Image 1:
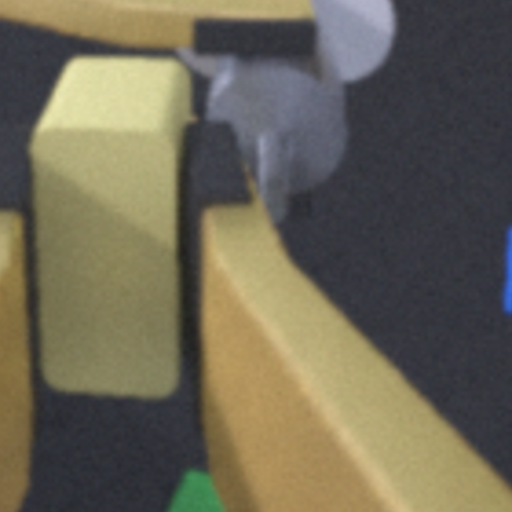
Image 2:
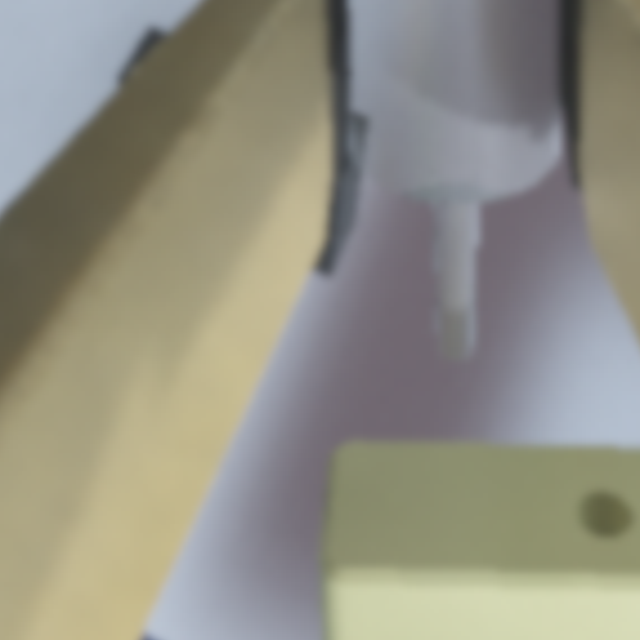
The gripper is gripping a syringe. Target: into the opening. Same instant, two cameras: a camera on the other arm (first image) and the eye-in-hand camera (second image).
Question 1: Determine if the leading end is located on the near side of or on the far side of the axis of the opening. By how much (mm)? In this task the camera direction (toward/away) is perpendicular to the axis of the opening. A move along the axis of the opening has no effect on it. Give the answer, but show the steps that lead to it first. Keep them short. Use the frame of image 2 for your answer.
Image 2: leading end at [455, 348], opening at [604, 514]
Image 1: leading end at [272, 210], opening at [122, 114]
Let g be the gap along the axis, d the offset away from image 2's camera, and s the offset to the right in image 2
s ≈ -12.3 mm
In image 2 it looks 11.5 mm out along the axis: 0.7 g + 0.71 d + 0.05 s = 11.5
In image 1 it looks 19.2 mm across the axis (right is positive): 0.93 d - 0.36 s = 19.2
Solving: g = 1.2 mm, d = 15.9 mm
So: Far side, 15.9 mm

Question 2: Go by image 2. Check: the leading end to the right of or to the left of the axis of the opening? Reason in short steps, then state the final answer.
Leading end at [455, 348], opening at [604, 514]
Gap along the axis ≈ 1.1 mm
Pushed straight in, it lands at [455, 358]
Its miss has a component of 148.7 px left
Scale that way ≈ 12.09 px/mm
Offset = 148.7 / 12.09 = 12.3 mm
So: Left
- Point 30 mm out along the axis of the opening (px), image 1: [151, 26]
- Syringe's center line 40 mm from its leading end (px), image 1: [277, 77]
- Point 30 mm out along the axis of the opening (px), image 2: [611, 179]
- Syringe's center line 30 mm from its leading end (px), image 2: [453, 46]
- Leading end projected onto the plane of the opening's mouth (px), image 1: [272, 215]

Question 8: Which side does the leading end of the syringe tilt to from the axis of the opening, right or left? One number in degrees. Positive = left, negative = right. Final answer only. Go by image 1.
0
